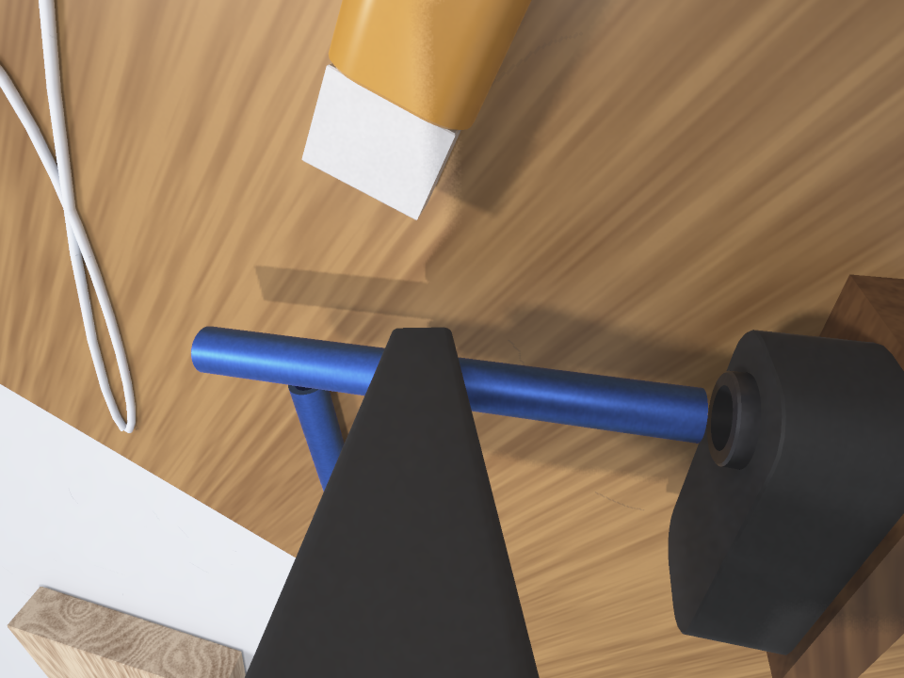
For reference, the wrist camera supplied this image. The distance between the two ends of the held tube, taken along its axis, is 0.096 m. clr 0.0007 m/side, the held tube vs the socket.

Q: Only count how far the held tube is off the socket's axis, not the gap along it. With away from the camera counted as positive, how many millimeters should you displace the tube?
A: -2.2 mm
